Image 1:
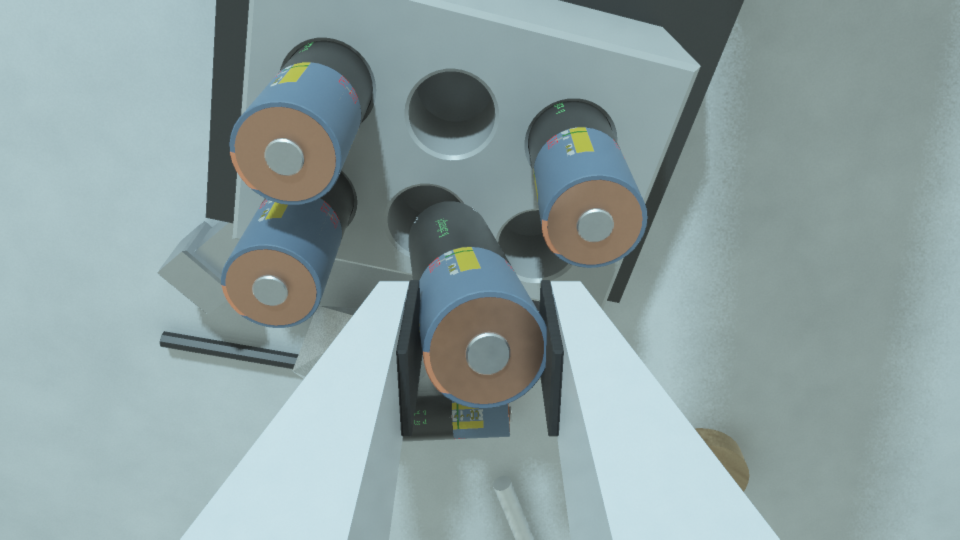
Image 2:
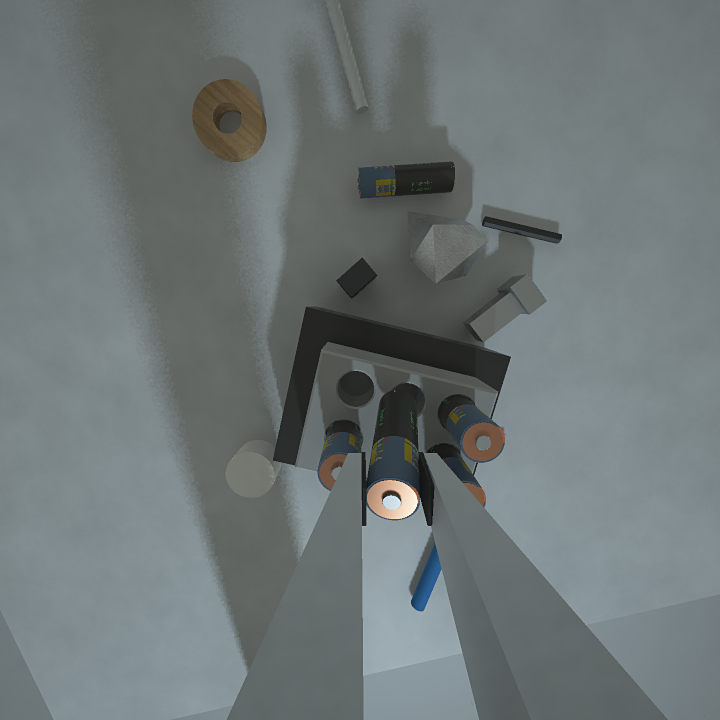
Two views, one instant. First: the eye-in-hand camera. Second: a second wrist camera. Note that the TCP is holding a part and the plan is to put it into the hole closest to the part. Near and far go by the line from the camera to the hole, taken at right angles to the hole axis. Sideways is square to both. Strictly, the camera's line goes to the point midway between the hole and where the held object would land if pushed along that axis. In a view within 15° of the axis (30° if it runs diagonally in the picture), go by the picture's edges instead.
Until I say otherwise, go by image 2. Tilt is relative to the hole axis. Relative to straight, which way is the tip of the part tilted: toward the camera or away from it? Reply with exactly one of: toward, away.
toward

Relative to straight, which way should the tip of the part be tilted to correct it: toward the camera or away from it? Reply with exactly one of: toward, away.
away
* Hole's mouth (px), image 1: [427, 223]
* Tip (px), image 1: [449, 241]
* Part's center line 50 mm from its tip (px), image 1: [472, 309]
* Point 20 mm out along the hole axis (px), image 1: [422, 261]
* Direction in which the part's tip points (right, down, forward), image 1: [-0.13, -0.30, 0.95]
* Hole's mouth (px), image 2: [406, 401]
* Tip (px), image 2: [397, 406]
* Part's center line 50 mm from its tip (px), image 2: [394, 465]
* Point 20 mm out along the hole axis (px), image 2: [411, 411]
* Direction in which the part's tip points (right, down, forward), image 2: [0.13, -0.38, 0.91]
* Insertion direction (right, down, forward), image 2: [0.00, -0.16, 0.99]
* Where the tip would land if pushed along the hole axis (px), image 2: [396, 401]
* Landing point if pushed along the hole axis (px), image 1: [450, 223]
